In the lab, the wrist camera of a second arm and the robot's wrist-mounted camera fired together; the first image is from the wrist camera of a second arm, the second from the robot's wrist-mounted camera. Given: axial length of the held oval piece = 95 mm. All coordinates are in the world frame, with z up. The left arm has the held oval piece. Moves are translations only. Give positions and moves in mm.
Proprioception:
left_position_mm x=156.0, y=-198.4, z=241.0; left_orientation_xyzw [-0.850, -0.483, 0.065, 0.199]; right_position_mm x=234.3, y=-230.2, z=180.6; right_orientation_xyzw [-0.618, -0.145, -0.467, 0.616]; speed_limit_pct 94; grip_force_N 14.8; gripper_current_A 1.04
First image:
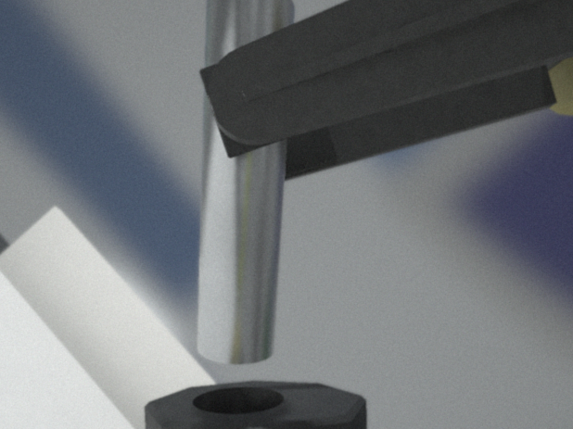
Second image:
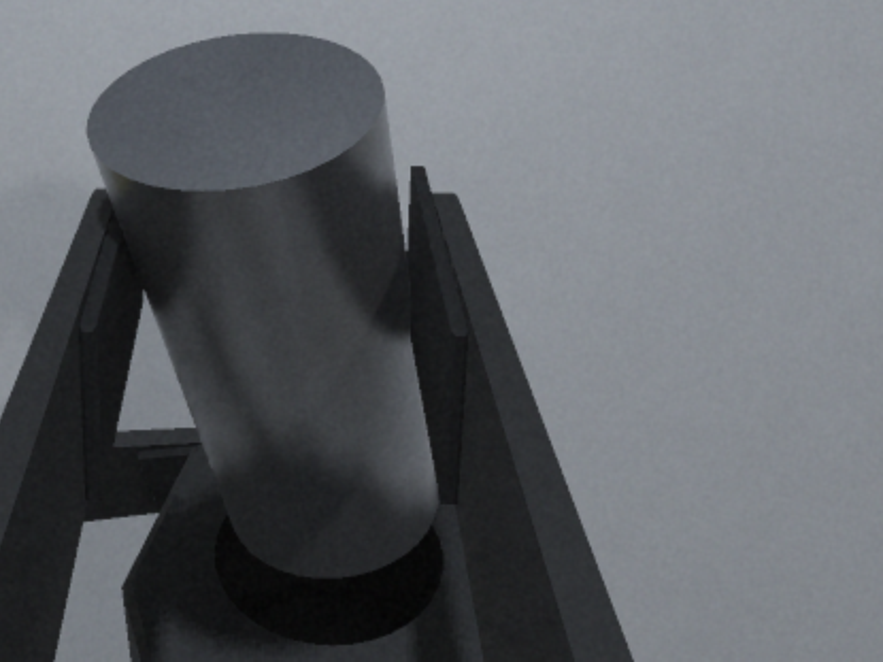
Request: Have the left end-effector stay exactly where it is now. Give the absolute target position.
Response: x=156.0, y=-198.4, z=241.0
